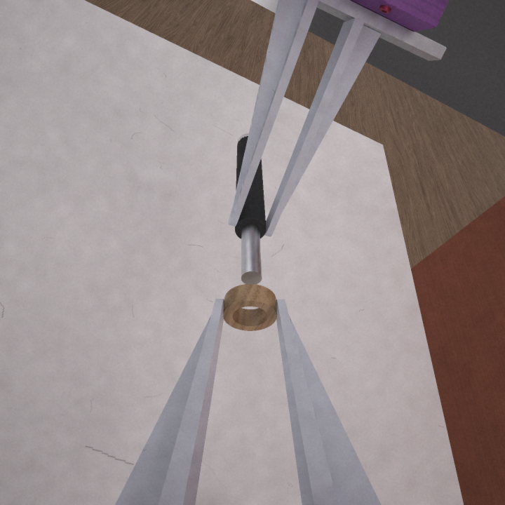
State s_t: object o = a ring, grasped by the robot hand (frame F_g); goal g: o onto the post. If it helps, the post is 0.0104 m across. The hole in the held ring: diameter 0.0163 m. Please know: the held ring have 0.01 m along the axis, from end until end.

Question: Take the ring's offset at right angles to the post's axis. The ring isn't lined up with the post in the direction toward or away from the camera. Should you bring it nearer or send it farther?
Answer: Nearer
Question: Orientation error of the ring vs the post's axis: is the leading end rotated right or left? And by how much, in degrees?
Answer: 1.1 deg right
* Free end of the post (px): [251, 278]
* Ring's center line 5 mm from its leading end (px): [250, 308]
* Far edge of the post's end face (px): [251, 285]
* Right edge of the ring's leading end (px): [276, 299]
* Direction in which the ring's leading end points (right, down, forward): [0.00, -0.72, 0.69]
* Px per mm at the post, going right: 2.0
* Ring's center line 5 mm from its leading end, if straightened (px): [250, 308]
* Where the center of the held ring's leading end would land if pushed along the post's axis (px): [249, 282]
